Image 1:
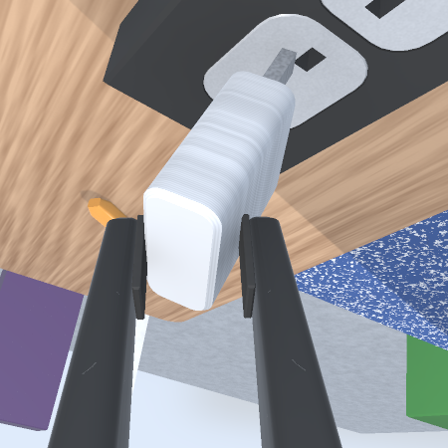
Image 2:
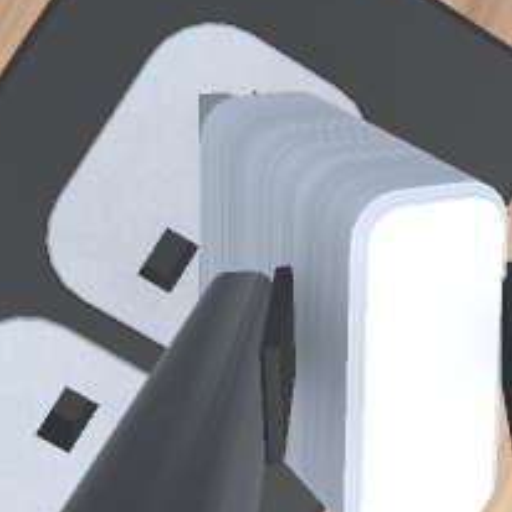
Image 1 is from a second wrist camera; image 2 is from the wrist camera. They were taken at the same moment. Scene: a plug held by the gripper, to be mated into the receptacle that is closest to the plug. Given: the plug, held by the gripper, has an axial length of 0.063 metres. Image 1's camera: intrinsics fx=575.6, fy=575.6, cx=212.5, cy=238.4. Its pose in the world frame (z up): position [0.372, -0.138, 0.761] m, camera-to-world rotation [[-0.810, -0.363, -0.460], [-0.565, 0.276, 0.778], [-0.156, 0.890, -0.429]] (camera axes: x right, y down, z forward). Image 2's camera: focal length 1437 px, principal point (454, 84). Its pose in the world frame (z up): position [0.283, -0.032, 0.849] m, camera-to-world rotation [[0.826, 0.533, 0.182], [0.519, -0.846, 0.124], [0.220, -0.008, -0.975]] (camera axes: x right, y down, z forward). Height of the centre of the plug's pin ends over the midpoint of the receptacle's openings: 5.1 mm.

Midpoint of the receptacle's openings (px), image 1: (281, 80)
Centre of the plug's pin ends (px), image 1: (281, 94)
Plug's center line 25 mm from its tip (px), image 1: (246, 149)
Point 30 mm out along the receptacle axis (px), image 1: (269, 171)
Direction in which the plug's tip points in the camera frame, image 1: [0.41, -0.70, 0.58]
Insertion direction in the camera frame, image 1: [0.16, -0.89, 0.43]
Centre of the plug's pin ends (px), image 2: (211, 195)
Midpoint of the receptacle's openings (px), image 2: (212, 191)
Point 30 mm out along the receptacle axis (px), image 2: (226, 208)
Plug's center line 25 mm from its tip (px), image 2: (283, 252)
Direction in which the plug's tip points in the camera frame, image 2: [-0.48, -0.20, 0.85]
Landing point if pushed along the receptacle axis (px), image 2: (209, 192)
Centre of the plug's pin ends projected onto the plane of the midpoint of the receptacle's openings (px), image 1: (283, 80)
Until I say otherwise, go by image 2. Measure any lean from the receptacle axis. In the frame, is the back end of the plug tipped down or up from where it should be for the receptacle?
down
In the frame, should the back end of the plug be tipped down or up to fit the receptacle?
up
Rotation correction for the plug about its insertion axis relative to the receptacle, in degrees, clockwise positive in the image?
+35
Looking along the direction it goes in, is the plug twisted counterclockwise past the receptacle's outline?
Yes.
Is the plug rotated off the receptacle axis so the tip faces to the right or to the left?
Left
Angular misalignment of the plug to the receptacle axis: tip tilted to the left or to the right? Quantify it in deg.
16° left
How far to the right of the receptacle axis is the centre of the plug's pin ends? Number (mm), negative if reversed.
-0.3
